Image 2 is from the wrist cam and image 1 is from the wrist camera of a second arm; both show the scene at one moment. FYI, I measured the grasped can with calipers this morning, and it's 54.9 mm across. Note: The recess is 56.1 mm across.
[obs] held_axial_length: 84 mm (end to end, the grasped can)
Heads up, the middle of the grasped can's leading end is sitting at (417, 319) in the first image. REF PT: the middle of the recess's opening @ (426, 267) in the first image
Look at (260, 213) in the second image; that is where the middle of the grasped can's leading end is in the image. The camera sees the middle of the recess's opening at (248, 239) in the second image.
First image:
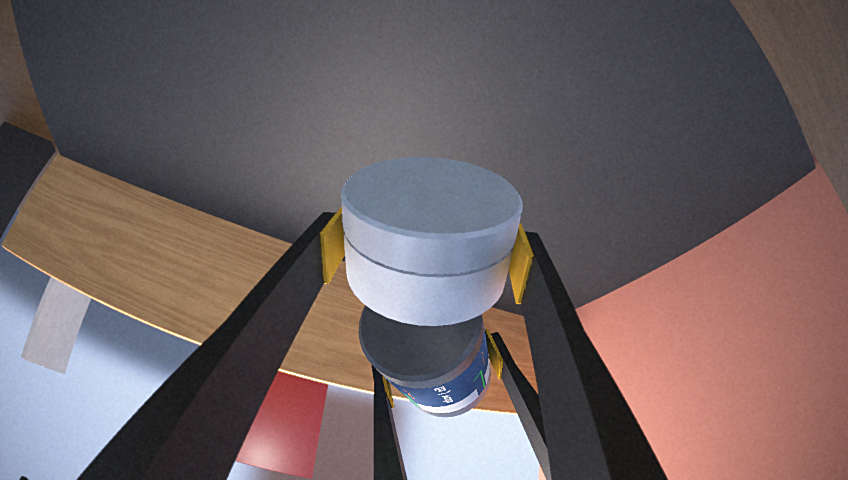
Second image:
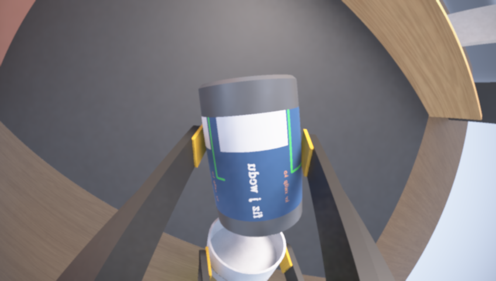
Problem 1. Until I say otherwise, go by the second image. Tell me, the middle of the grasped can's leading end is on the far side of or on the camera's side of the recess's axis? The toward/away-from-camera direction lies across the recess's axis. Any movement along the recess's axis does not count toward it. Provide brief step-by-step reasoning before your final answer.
The second image: leading end at (260, 213), recess at (248, 239)
The first image: leading end at (417, 319), recess at (426, 267)
Let g be the gap along the axis, d the offset away from the second image's camera, and s the offset to the right in the second image
s ≈ 1.3 mm
In the second image it looks 19.1 mm out along the axis: 0.6 g + 0.8 d - 0.01 s = 19.1
In the first image it looks 22.2 mm out along the axis: 0.79 g - 0.53 d + 0.29 s = 22.2
Solving: g = 29.0 mm, d = 2.1 mm
=> far side

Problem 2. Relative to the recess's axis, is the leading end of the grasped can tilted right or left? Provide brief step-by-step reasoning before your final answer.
Leading end at (260, 213)
50 mm back along its center line: (253, 139)
If it were straight, that would be at (283, 149)
The difference has a component of 33.0 px left
At about 1.8 px/mm, that's 33.0 / 1.8 = 18.3 mm
Its tail end leans asin(18.3 / 50) = 21° that way, so its leading end points right
=> right

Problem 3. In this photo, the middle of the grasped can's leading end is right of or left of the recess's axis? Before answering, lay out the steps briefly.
Leading end at (260, 213), recess at (248, 239)
Gap along the axis ≈ 28.9 mm
Pushed straight in, it lands at (250, 237)
Its miss has a component of 1.8 px right
Scale that way ≈ 1.33 px/mm
Offset = 1.8 / 1.33 = 1.4 mm
=> right

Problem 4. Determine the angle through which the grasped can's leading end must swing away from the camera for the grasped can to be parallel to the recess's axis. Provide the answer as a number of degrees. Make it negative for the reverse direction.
10
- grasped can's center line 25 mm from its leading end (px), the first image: (428, 341)
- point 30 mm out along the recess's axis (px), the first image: (422, 323)
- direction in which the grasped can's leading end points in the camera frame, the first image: [-0.21, -0.62, -0.76]
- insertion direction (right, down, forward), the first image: [0.06, -0.84, -0.54]
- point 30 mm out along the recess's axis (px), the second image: (257, 213)
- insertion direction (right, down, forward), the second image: [-0.21, 0.86, 0.46]
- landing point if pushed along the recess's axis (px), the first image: (420, 265)

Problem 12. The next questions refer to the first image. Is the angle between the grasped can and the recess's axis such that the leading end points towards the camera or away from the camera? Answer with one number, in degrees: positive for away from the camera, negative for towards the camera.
-19

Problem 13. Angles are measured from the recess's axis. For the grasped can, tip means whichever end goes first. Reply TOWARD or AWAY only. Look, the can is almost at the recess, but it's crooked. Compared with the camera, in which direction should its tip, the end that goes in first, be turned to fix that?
AWAY
